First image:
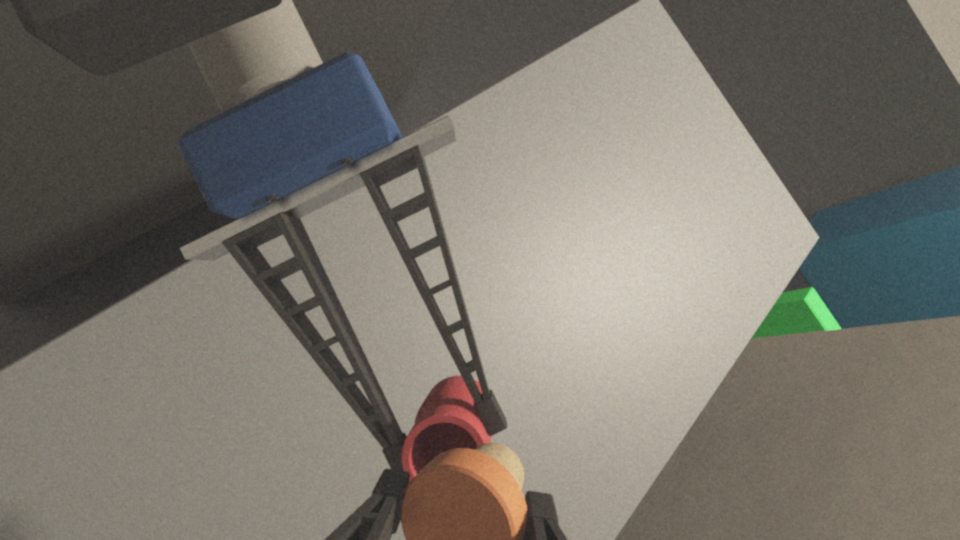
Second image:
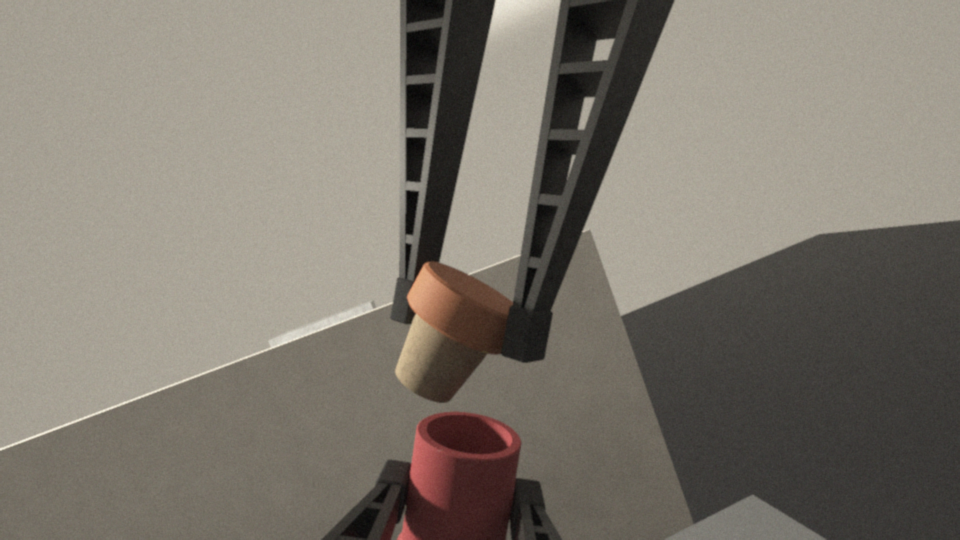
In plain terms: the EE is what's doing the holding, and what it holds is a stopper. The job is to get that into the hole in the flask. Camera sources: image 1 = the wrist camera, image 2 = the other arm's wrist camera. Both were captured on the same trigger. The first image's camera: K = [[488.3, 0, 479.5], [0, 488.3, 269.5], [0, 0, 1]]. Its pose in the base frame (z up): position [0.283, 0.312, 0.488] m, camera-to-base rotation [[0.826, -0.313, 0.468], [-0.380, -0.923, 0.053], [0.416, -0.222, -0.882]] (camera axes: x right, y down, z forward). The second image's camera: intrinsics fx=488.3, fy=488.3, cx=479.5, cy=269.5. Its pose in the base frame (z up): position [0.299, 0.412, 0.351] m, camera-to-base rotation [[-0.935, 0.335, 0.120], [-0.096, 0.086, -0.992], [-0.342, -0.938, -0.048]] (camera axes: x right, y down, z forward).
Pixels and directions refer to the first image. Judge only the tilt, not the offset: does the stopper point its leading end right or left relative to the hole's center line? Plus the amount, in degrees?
right, 18°

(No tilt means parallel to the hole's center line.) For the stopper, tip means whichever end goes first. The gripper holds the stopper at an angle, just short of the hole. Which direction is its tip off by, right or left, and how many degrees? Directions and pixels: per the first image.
Right, 18 degrees

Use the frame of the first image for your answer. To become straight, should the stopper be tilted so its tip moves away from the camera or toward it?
It should be tilted so its tip moves away from the camera.

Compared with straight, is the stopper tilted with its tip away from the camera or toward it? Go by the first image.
It's tilted with its tip toward the camera.
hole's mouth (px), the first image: x=444, y=458
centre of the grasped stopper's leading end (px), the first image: x=495, y=470
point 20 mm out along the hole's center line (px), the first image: x=438, y=477
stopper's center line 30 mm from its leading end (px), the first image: x=464, y=514
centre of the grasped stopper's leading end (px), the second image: x=424, y=383
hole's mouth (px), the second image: x=469, y=432
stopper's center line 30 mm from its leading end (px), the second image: x=465, y=308
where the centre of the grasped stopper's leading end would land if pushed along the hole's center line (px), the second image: x=419, y=413
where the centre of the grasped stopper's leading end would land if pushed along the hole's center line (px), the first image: x=495, y=460
